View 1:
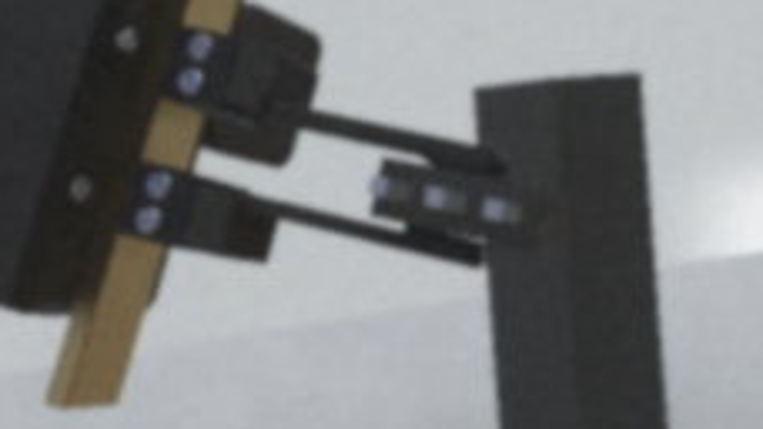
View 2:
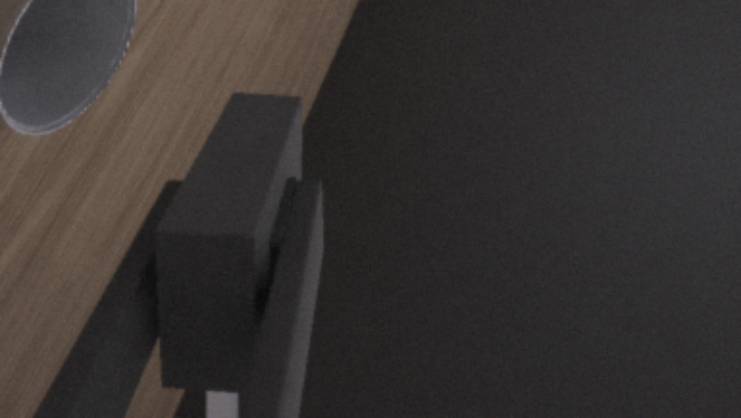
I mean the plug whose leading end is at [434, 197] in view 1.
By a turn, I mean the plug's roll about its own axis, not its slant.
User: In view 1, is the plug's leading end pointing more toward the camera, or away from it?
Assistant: toward
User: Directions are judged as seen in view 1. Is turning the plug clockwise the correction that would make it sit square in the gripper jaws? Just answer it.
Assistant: yes
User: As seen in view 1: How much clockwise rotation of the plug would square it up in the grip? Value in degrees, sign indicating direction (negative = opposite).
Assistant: 2
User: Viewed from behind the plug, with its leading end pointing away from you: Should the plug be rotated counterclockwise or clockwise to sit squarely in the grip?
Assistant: counterclockwise
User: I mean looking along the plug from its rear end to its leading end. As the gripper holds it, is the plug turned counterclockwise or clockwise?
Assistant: clockwise
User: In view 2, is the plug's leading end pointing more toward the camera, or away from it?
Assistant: away
